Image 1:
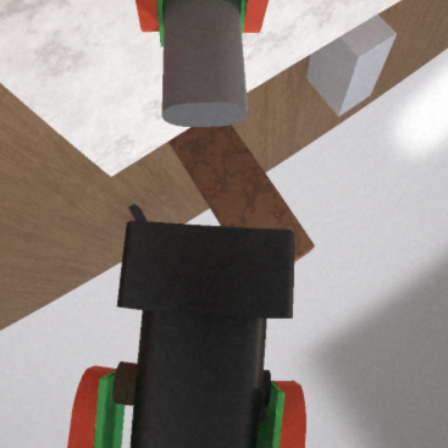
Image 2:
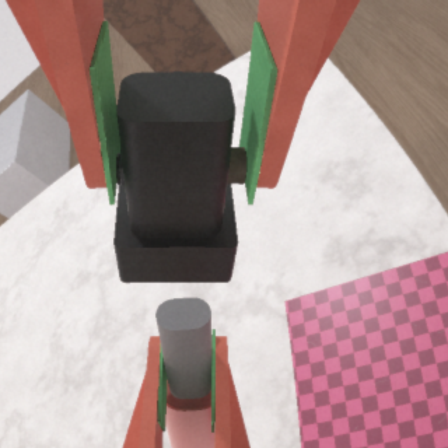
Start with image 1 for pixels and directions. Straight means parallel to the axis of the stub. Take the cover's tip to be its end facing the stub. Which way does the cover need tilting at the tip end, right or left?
Left

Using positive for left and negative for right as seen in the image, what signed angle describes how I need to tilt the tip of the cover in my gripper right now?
4°

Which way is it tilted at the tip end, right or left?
right

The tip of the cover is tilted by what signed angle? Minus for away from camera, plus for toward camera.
-5°

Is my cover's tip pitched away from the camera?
Yes.

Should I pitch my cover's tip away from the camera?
No.

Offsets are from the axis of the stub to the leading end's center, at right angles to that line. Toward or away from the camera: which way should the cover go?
Toward the camera

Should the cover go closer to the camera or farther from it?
Closer
